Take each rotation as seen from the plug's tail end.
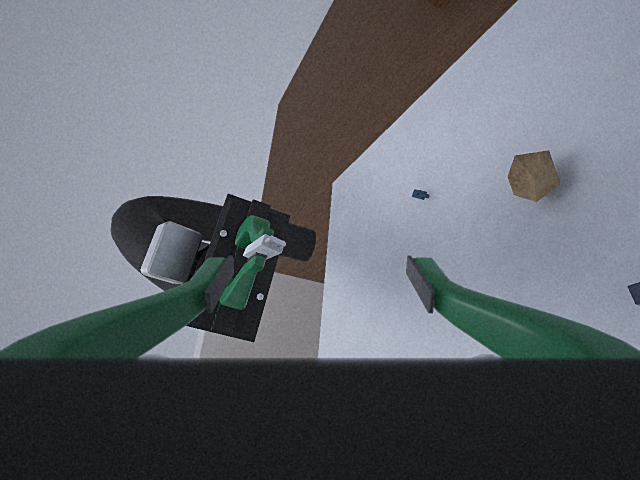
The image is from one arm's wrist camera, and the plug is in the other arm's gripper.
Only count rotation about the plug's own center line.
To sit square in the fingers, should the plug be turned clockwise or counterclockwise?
Clockwise
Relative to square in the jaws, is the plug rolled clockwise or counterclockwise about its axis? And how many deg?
Counterclockwise, 5.0°
